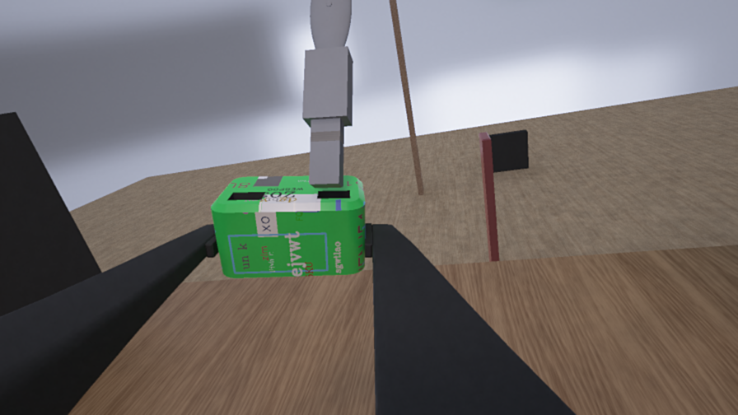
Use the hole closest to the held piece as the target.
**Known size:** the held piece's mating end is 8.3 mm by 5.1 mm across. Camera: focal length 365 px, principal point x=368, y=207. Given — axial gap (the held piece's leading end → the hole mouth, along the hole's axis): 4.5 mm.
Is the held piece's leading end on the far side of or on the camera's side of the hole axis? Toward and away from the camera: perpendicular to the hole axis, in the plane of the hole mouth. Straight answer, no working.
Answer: Camera's side
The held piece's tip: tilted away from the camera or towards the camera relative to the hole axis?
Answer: Towards
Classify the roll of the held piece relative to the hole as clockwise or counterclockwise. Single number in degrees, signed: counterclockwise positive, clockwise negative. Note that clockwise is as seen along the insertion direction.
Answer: -13
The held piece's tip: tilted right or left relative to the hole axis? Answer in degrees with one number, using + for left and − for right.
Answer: 3
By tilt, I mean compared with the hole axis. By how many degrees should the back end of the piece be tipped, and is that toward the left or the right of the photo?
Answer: 3°, toward the left.
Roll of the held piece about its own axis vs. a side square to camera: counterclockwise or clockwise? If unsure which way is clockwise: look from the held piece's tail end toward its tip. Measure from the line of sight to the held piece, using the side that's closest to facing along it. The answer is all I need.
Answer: Clockwise
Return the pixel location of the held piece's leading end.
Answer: x=326, y=185
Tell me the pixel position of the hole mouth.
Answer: x=333, y=194
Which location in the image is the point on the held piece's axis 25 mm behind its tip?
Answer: x=328, y=100
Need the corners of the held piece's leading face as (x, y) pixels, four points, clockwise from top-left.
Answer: x=309, y=184, x=338, y=183, x=342, y=187, x=315, y=188
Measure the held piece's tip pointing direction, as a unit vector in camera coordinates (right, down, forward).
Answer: [0.00, 0.99, -0.17]
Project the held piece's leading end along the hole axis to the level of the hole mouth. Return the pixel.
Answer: x=326, y=201
